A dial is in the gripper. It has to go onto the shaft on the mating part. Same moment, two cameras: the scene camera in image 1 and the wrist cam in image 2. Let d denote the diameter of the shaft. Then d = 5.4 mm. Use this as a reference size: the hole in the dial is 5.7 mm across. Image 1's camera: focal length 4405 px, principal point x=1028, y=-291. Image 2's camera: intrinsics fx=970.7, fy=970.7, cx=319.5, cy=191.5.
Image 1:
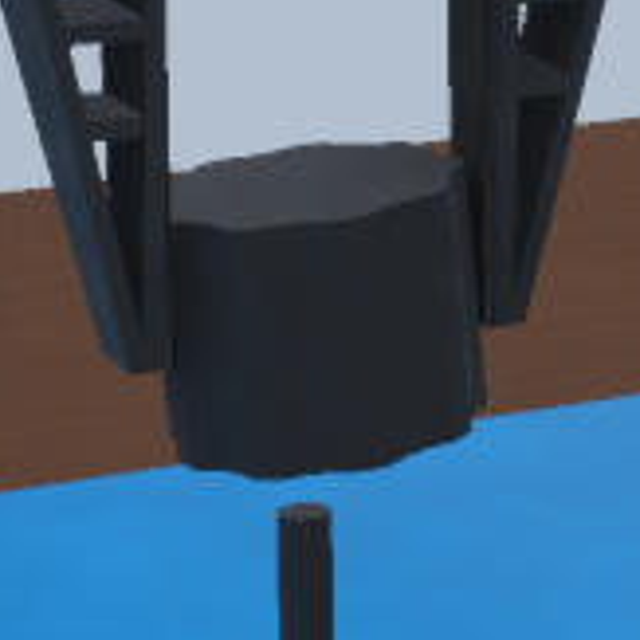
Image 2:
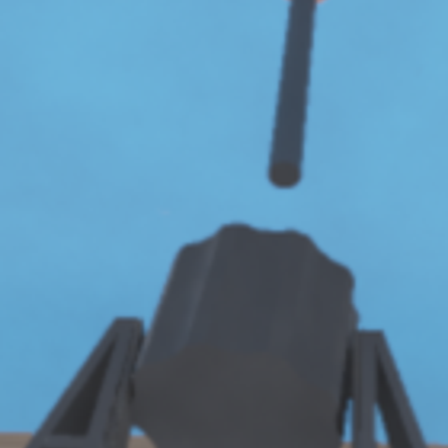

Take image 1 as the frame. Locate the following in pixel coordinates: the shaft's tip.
x=304, y=510
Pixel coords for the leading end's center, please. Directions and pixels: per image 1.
x=328, y=427
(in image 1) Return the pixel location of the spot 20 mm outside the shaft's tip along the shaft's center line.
x=300, y=311
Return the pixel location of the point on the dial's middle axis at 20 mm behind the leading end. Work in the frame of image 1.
x=307, y=223
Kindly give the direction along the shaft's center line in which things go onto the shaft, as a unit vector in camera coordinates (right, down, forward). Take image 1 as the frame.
[0.00, 0.99, 0.12]
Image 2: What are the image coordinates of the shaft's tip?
x=284, y=175
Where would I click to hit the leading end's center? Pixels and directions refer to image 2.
x=264, y=295
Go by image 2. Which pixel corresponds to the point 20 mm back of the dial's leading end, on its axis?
x=239, y=397
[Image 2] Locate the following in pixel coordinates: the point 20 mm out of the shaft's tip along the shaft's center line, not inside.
x=274, y=264
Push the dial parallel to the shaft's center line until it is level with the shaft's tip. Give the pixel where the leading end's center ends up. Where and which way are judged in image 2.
x=270, y=242
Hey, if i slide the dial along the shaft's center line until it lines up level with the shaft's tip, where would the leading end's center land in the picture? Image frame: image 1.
x=331, y=553
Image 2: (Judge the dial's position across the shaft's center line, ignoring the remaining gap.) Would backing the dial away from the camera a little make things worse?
Yes
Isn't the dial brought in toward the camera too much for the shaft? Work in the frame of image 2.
No
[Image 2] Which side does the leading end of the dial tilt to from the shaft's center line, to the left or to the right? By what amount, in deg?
Right, 4.9°
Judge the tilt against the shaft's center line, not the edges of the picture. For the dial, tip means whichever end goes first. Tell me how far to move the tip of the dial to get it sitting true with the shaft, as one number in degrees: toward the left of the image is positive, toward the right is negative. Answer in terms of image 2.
4.9°
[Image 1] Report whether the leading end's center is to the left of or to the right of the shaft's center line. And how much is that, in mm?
Right, 2.5 mm
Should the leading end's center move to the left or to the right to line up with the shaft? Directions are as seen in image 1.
Left
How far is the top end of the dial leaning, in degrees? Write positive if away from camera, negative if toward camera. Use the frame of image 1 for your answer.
-1.6°
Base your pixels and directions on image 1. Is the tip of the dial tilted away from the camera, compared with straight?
Yes
